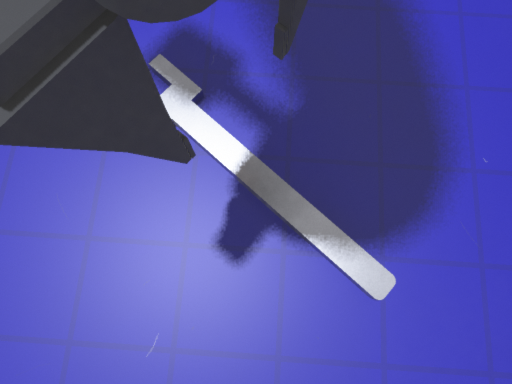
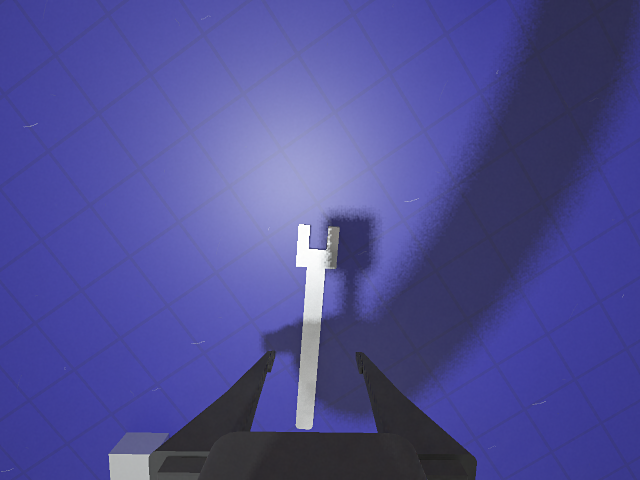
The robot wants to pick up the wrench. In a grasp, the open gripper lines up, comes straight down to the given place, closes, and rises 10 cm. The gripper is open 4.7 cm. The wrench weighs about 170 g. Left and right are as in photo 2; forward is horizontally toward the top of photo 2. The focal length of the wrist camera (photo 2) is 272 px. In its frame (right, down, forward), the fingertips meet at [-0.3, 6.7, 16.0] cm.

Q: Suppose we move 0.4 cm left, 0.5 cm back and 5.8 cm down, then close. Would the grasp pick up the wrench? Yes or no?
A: Yes

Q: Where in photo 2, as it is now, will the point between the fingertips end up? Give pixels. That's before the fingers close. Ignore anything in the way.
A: [311, 321]

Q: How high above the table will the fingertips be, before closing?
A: 0.3 cm

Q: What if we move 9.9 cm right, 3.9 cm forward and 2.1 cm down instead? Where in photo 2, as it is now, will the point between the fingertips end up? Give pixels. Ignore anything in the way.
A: [468, 279]

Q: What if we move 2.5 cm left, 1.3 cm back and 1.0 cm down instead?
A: [276, 365]

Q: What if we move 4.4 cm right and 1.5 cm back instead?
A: [389, 377]

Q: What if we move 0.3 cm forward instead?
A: [315, 349]

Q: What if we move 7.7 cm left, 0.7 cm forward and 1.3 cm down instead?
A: [193, 332]

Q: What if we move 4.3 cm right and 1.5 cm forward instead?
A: [388, 330]

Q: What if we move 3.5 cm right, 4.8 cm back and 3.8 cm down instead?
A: [363, 388]

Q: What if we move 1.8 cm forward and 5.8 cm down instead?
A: [316, 293]
